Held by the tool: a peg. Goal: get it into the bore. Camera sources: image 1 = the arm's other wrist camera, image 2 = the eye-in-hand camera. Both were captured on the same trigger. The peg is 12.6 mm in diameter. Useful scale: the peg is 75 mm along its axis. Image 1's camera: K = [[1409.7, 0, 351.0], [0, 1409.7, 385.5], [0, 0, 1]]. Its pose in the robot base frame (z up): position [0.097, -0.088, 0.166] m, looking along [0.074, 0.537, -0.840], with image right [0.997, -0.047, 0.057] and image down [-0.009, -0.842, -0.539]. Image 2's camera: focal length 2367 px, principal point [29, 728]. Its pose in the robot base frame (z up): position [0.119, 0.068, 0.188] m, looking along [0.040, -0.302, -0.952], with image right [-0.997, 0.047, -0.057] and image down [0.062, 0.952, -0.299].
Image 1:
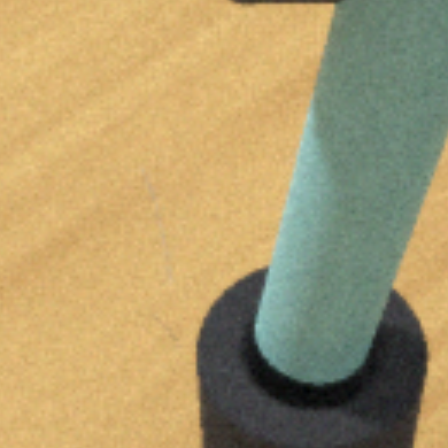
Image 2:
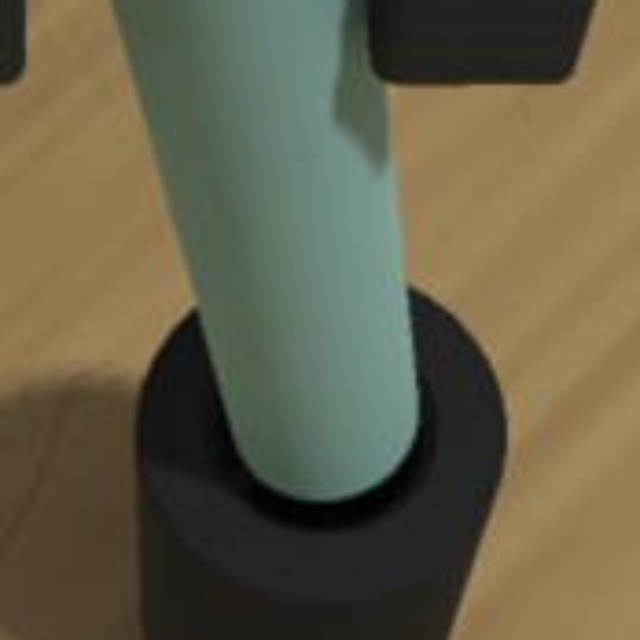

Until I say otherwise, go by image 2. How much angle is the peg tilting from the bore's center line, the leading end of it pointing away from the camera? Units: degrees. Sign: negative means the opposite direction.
2
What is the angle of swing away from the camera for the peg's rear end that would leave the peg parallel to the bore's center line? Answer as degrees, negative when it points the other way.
2
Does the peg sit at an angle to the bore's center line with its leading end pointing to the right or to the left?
Right
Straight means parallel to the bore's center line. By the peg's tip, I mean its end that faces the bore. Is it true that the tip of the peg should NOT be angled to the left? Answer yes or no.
no
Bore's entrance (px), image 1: [312, 349]
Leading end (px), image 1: [312, 334]
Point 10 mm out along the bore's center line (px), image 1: [316, 296]
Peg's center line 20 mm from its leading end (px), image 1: [348, 219]
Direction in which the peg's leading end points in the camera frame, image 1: [-0.20, 0.53, 0.82]
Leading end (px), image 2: [324, 414]
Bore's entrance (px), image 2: [320, 427]
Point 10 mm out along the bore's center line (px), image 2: [329, 363]
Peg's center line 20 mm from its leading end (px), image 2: [298, 276]
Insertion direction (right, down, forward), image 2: [0.06, 0.30, 0.95]
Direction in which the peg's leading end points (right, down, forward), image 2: [0.20, 0.29, 0.94]
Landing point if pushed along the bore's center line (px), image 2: [322, 430]
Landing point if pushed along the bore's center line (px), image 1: [311, 347]
